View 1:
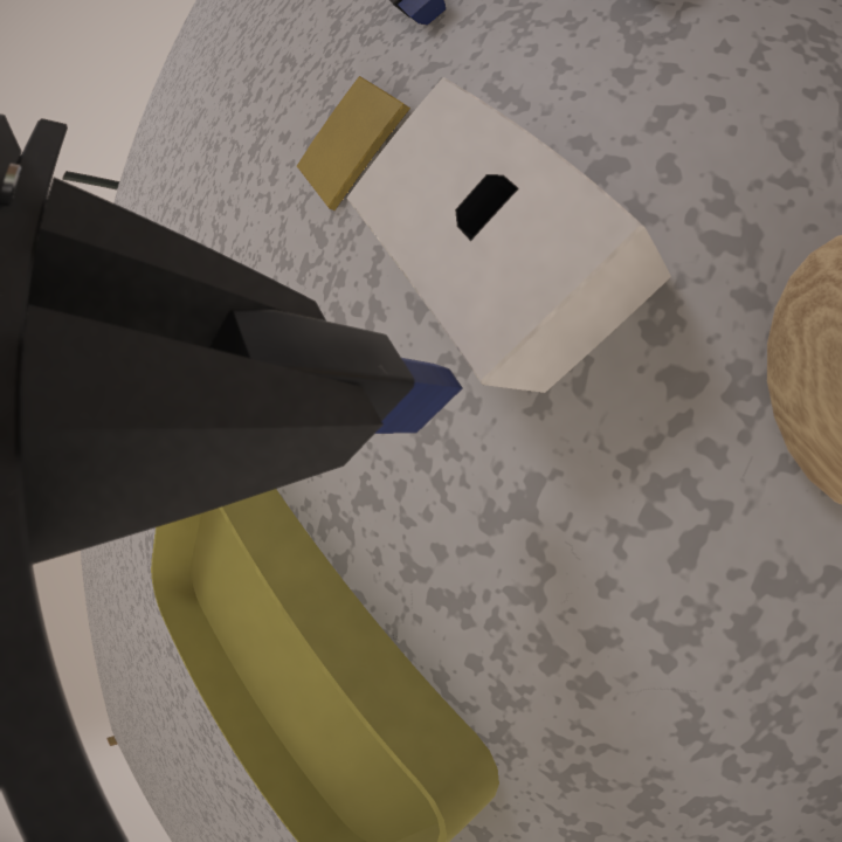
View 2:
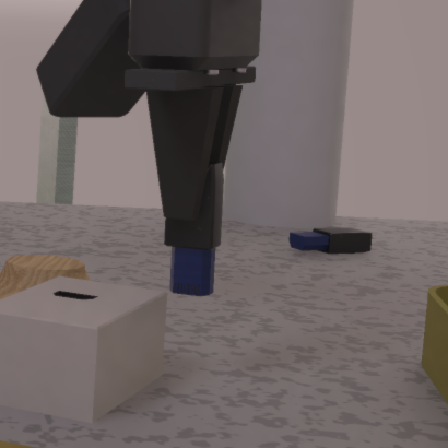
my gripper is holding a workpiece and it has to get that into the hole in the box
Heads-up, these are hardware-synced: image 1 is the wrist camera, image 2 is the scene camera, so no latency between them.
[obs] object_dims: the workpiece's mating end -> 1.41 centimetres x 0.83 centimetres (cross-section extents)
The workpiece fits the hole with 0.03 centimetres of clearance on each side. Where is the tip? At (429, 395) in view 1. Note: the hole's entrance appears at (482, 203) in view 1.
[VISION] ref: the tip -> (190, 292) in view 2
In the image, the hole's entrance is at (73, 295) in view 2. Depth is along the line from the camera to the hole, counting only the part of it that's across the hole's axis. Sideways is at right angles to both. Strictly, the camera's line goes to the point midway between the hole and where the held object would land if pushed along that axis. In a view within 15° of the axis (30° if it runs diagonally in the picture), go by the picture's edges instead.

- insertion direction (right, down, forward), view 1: [0.63, 0.00, 0.77]
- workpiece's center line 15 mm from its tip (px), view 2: (192, 250)
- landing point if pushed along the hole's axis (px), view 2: (189, 297)
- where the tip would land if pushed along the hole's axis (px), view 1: (435, 395)
